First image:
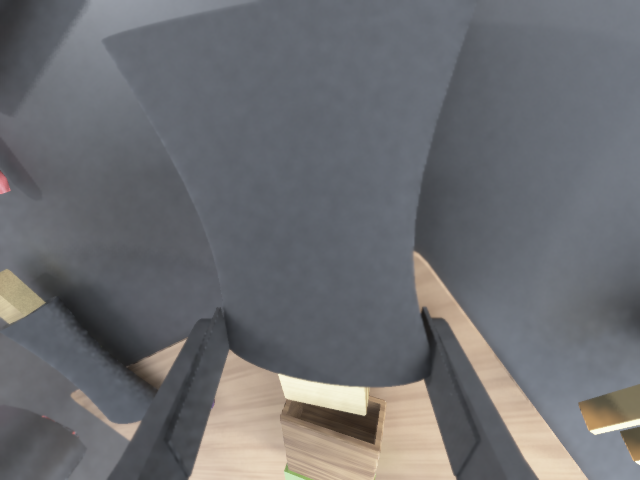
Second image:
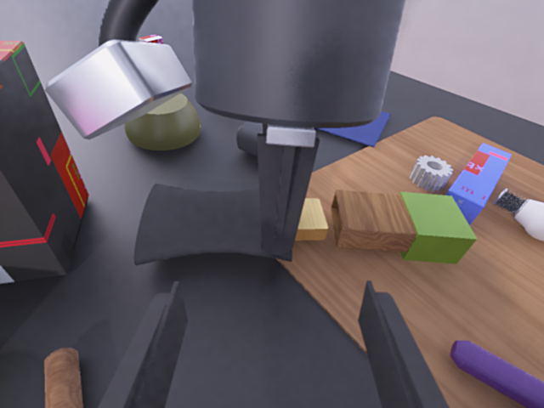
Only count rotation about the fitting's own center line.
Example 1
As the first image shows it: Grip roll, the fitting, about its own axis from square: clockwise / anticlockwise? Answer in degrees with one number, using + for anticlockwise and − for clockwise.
-15
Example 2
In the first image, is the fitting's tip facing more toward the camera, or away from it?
away
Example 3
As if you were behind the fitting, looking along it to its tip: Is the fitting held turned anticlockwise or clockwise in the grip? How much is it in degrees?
15 degrees clockwise
